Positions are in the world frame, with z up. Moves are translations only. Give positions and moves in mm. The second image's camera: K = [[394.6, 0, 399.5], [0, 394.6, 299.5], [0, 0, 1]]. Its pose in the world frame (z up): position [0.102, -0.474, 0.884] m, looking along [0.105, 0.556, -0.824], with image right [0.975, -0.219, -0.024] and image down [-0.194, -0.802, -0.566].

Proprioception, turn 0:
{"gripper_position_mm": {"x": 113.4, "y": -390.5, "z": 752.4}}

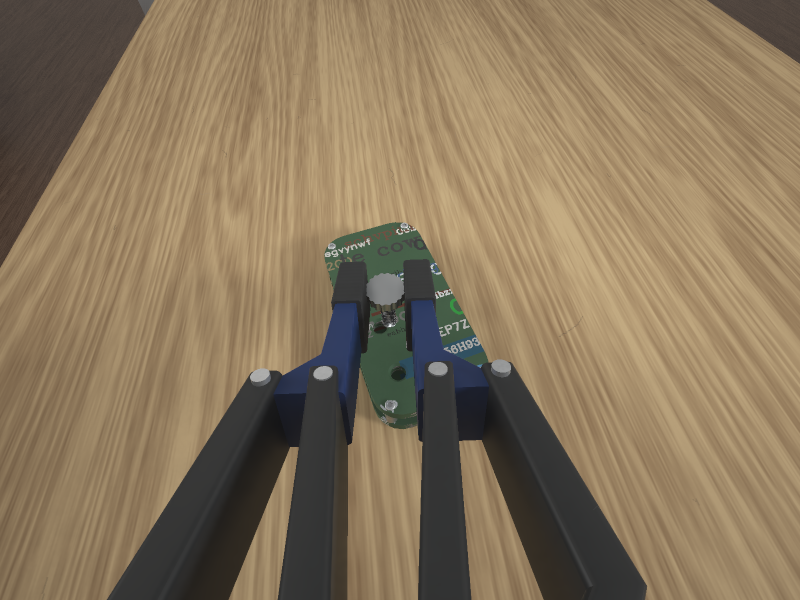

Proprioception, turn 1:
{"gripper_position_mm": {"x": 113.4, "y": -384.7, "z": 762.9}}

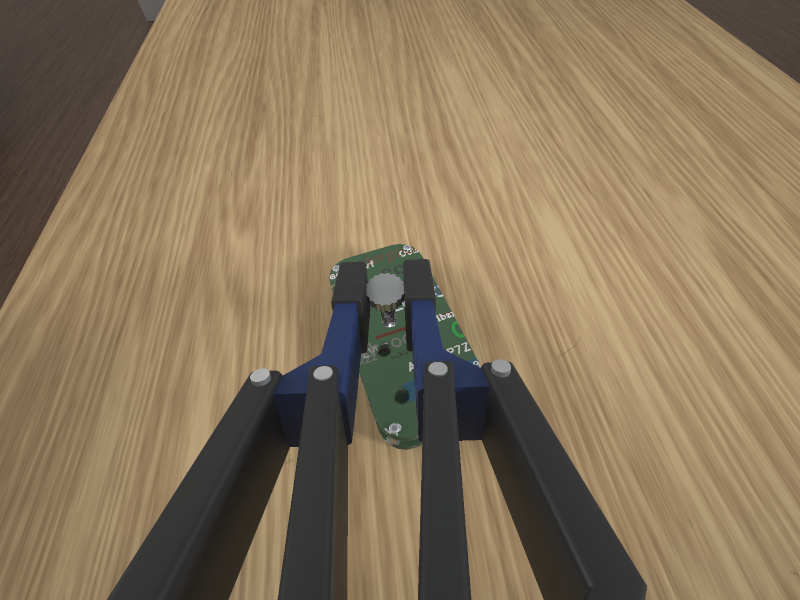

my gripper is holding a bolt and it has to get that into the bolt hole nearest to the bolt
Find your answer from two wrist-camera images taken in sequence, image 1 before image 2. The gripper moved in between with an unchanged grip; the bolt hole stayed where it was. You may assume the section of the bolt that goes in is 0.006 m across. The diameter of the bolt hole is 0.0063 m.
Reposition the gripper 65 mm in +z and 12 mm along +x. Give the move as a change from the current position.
{"x": 12.0, "y": 0.0, "z": 65.0}
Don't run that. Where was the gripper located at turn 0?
{"x": 113.4, "y": -390.5, "z": 752.4}
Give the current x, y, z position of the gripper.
{"x": 113.4, "y": -384.7, "z": 762.9}
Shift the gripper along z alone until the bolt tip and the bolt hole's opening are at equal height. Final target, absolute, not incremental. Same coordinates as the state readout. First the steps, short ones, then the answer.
Now at {"x": 113.4, "y": -384.7, "z": 762.9}
Move by {"x": 0.0, "y": 0.0, "z": -19.2}
x: 113.4 + 0.0 = 113.4
y: -384.7 + 0.0 = -384.7
z: 762.9 - 19.2 = 743.7
Answer: {"x": 113.4, "y": -384.7, "z": 743.7}
